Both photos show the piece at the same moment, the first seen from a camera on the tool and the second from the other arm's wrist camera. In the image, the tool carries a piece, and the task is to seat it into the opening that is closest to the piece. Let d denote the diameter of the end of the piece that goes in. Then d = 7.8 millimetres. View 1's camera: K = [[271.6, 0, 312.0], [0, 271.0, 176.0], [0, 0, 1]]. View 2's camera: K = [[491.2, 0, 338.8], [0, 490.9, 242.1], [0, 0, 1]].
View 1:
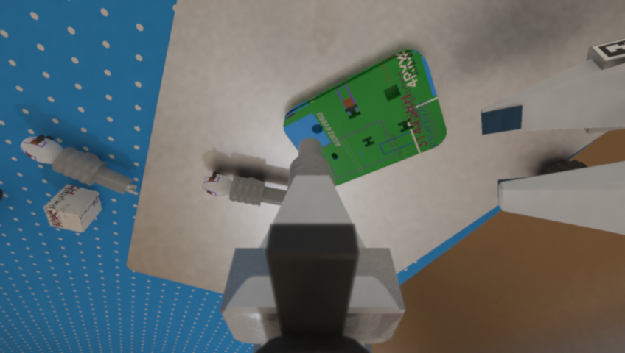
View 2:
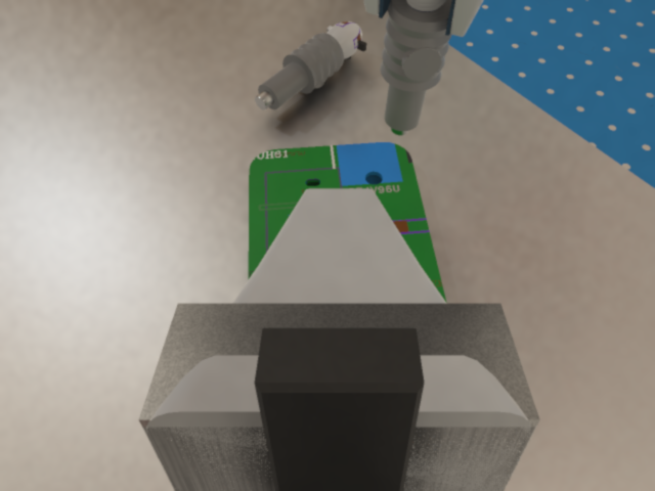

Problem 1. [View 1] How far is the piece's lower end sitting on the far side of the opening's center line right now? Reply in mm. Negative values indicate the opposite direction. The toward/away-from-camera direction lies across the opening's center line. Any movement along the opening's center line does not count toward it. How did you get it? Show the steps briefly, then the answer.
View 1: tip at (310, 142), opening at (317, 129)
View 2: tip at (399, 128), opening at (373, 178)
Let g be the gap along the axis, d the offset away from view 1's camera, and s the offset to the right in view 1
s ≈ -4.4 mm
In view 1 it looks 8.5 mm out along the axis: 0.51 g + 0.86 d + 0.02 s = 8.5
In view 2 it looks 8.7 mm across the axis (right is positive): -0.95 d - 0.33 s = 8.7
Solving: g = 29.7 mm, d = -7.6 mm
=> -7.6

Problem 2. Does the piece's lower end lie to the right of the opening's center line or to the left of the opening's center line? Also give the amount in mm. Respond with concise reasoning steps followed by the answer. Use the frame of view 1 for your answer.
Tip at (310, 142), opening at (317, 129)
Gap along the axis ≈ 29.8 mm
Pushed straight in, it lands at (311, 119)
Its miss has a component of 6.1 px to the left
Scale that way ≈ 1.39 px/mm
Offset = 6.1 / 1.39 = 4.4 mm
=> left, 4.4 mm

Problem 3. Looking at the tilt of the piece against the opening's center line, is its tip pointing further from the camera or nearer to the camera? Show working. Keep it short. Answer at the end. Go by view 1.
If it were straight, the piece would be seen about 34° from end-on
It's seen about 31° from end-on
Its tail end leans 34 - 31 = 3° nearer to the camera, so its tip points further from the camera
=> further
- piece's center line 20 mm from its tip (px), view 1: (310, 161)
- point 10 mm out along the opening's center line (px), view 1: (317, 136)
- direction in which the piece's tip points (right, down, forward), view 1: [0.00, -0.62, 0.79]
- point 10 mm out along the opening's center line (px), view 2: (375, 163)
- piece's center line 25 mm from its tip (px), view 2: (409, 79)
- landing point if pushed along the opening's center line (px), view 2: (392, 177)

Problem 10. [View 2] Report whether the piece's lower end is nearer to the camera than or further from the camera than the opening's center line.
further
